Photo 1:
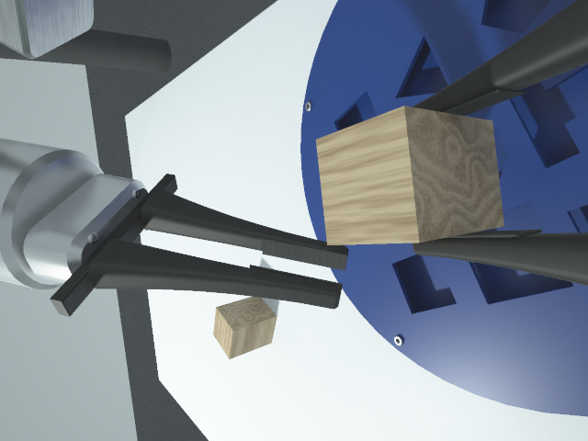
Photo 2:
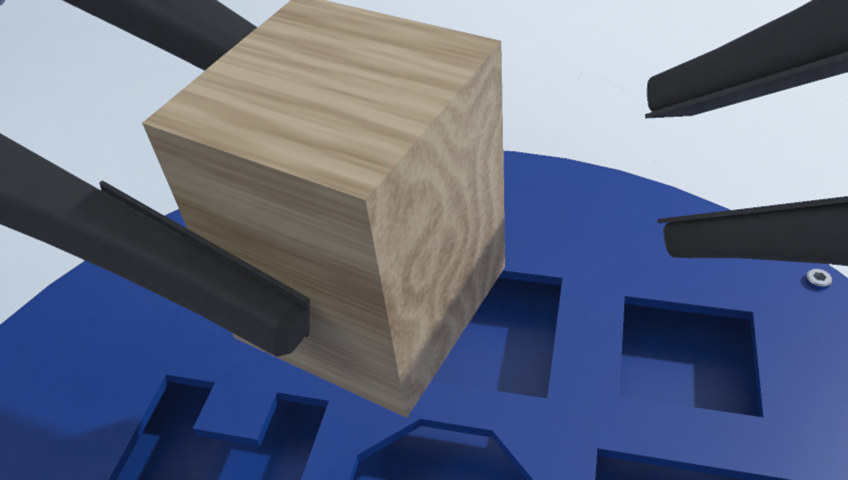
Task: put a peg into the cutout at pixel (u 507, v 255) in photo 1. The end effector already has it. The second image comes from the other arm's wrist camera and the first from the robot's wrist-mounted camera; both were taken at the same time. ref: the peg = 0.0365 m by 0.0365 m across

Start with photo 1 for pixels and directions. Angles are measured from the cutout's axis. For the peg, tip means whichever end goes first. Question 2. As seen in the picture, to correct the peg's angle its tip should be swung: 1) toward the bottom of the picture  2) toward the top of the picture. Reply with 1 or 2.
2
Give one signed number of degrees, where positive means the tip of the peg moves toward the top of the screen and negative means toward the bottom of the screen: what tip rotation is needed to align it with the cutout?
3
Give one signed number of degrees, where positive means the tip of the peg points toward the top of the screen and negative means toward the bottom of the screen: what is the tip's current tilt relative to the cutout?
-3
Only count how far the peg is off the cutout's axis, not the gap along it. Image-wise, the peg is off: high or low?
High
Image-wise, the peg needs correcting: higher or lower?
Lower
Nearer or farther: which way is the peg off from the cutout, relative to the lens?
Nearer
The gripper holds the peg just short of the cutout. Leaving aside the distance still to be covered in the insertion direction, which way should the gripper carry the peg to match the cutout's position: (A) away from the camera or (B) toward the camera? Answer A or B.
A
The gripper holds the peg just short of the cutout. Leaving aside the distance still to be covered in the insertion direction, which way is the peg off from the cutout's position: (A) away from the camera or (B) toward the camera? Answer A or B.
B
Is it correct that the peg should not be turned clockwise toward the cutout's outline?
Yes
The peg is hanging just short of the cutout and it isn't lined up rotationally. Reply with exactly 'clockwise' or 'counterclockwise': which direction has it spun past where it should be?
clockwise
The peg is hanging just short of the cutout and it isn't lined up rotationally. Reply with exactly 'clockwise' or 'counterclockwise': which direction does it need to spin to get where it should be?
counterclockwise
